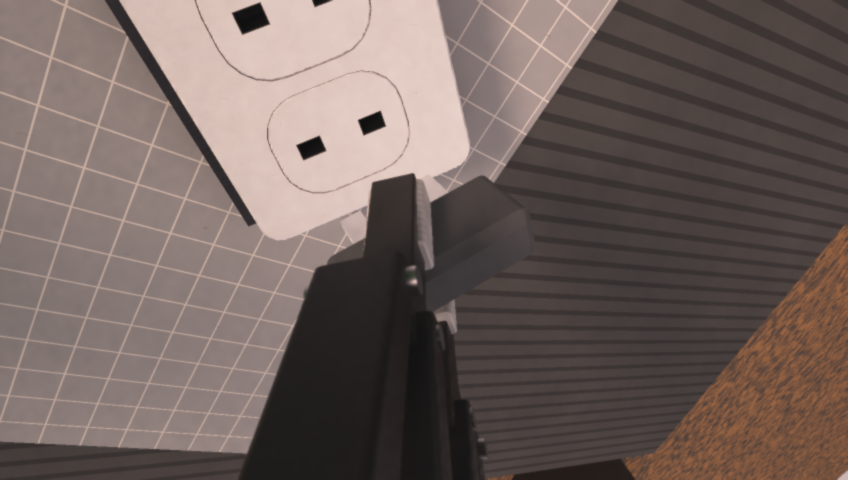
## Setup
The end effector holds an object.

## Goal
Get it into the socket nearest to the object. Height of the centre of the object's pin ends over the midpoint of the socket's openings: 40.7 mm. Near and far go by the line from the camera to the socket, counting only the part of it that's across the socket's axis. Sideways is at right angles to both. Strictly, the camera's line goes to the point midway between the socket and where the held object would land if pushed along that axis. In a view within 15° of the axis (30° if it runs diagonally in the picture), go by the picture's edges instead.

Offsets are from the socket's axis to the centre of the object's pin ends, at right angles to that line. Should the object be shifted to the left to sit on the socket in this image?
Yes
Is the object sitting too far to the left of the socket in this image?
No
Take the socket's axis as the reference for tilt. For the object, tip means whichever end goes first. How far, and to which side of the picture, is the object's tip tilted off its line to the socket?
7° to the left
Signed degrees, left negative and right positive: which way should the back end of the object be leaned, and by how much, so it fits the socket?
-7°
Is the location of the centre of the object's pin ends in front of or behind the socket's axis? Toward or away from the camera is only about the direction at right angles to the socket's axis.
behind
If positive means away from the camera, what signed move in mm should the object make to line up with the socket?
-4.5 mm
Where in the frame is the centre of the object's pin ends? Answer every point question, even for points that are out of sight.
[386, 201]
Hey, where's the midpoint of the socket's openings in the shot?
[342, 135]
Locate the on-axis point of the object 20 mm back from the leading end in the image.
[417, 238]
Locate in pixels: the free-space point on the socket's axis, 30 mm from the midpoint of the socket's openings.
[363, 176]
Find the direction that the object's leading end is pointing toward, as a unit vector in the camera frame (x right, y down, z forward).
[-0.44, -0.51, 0.74]
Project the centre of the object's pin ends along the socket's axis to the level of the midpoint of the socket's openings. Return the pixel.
[354, 142]
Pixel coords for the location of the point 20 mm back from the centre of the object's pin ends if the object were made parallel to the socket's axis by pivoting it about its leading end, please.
[408, 241]
